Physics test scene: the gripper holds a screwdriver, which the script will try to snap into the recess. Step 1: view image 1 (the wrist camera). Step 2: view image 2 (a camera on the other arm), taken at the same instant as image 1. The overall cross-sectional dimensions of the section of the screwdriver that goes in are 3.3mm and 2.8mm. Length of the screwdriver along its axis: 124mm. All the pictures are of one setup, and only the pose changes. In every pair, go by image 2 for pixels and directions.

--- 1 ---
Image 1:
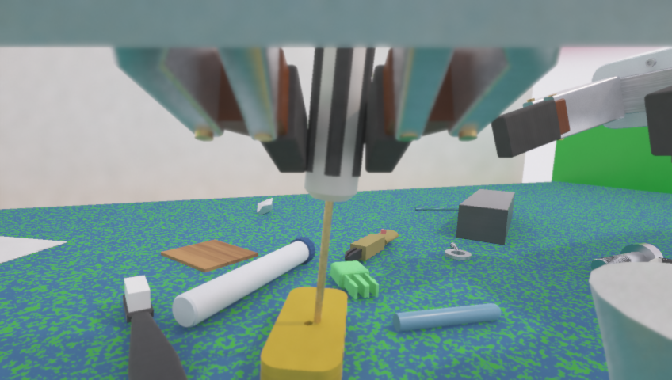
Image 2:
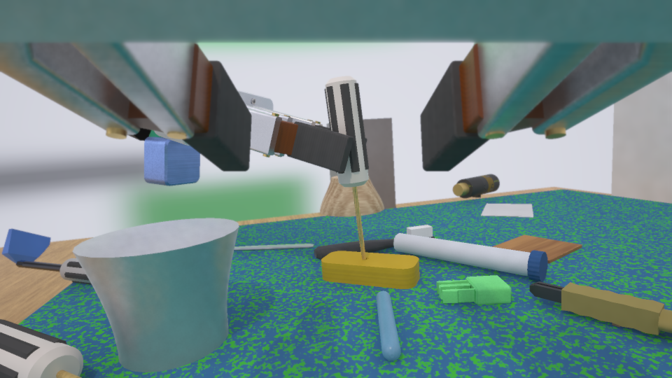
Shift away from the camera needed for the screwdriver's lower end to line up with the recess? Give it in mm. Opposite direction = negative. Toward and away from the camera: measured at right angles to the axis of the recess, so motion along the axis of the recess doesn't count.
+3.4
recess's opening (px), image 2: [365, 258]

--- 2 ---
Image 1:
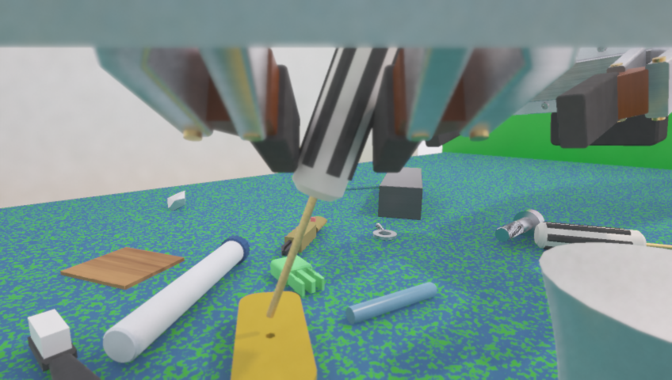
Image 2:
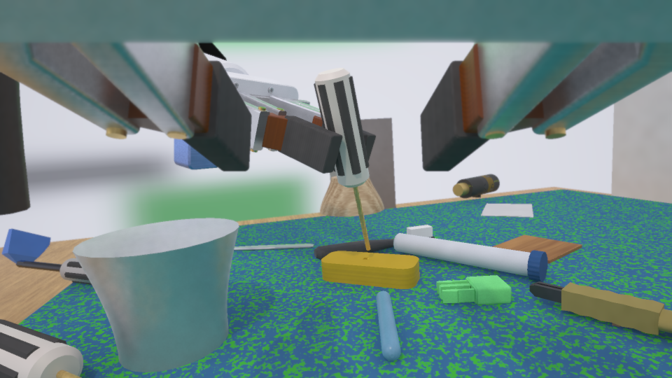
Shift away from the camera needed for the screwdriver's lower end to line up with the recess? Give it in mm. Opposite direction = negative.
+0.7
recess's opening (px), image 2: [365, 258]

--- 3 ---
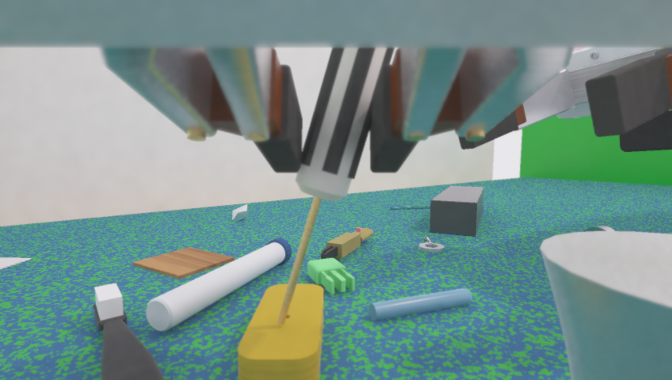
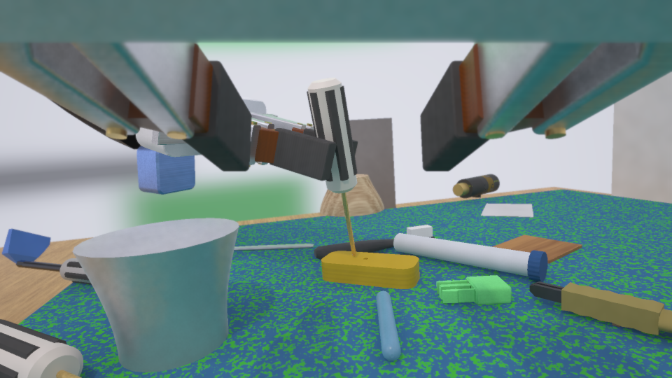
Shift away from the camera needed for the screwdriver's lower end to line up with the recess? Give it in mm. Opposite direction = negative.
-3.6
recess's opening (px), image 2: [365, 258]
